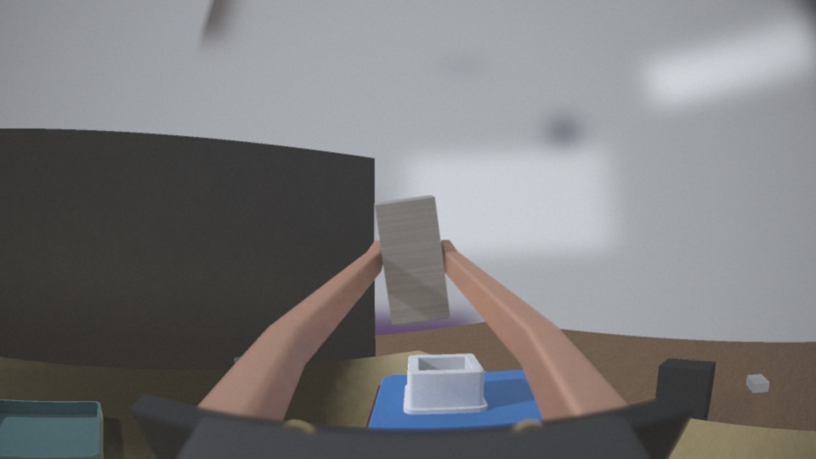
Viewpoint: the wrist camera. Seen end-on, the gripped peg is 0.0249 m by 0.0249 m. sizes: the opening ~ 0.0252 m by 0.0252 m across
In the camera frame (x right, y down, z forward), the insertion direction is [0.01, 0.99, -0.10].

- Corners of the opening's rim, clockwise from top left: (418,357), (465,356), (472,368), (418,370)
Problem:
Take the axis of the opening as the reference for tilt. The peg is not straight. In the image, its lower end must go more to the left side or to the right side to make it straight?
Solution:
left
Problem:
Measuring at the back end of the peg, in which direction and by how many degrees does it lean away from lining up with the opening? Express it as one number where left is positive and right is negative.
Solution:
+7°
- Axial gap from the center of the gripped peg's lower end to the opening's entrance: 26.5 mm
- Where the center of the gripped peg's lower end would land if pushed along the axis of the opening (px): (420,370)
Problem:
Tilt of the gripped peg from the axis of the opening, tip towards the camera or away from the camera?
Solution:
Away
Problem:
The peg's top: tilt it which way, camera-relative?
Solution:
Away from the camera.
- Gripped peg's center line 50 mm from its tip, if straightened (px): (419,207)
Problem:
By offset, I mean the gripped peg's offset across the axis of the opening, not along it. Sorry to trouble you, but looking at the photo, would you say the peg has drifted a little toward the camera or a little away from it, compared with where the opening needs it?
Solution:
toward
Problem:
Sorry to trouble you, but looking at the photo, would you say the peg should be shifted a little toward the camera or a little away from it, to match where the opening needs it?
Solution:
away
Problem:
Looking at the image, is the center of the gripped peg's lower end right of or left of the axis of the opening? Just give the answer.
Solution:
Left
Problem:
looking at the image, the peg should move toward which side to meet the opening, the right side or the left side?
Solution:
the right side
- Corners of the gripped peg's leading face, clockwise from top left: (396,312), (442,306), (447,318), (395,325)
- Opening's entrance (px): (443,362)
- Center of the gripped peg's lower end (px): (420,315)
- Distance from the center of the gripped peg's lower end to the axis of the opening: 18.2 mm
